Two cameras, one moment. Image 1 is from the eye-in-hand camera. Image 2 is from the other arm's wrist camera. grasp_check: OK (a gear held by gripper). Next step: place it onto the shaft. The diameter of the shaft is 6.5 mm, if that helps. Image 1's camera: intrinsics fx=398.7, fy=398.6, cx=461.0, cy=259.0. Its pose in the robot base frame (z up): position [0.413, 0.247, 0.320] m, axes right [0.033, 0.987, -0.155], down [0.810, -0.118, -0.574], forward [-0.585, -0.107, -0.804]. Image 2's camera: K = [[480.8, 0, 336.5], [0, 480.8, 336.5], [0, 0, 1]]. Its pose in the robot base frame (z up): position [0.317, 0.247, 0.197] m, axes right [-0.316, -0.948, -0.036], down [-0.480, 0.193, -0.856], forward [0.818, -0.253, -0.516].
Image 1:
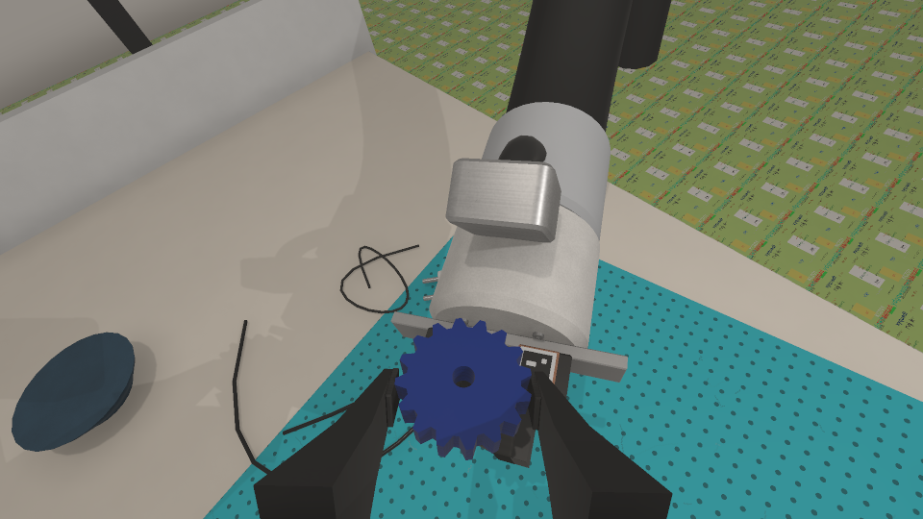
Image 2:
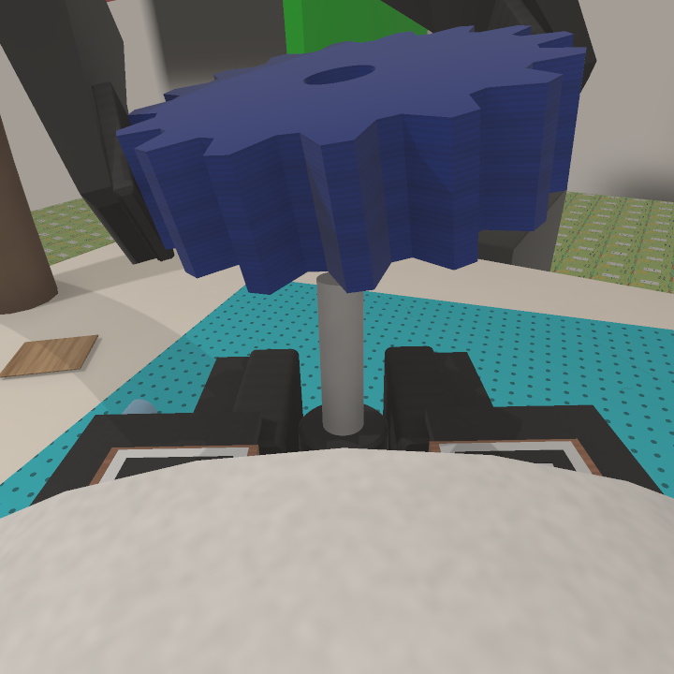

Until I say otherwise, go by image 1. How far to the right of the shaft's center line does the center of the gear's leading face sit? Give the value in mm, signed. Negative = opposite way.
-0.1
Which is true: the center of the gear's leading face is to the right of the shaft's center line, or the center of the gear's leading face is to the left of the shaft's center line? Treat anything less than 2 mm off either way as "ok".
ok
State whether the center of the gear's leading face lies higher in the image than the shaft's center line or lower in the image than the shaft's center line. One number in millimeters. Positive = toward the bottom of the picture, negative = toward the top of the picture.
-7.1
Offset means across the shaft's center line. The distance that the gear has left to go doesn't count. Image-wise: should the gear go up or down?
Down
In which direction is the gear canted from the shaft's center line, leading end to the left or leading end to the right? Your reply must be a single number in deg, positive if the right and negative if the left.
-11
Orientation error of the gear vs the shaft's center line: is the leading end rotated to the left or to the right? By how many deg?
Left, 11 deg
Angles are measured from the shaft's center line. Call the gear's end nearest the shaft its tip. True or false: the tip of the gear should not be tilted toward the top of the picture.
False
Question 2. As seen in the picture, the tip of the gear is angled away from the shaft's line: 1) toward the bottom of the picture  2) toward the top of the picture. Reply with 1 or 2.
1
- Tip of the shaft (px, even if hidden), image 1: (470, 417)
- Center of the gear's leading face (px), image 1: (463, 390)
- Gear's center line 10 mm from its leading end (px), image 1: (463, 378)
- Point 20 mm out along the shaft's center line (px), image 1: (459, 409)
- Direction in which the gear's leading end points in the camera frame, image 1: [0.00, 0.65, 0.76]
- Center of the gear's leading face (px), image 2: (355, 185)
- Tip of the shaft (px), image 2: (339, 277)
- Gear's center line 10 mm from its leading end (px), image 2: (341, 90)
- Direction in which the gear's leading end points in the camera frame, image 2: [0.16, 0.77, 0.61]
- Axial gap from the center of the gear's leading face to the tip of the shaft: 13.1 mm
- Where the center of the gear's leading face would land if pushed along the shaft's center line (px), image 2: (355, 293)
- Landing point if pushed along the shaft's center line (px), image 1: (470, 397)
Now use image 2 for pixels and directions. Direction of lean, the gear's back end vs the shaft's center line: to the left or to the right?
Left
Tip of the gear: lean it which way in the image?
Left
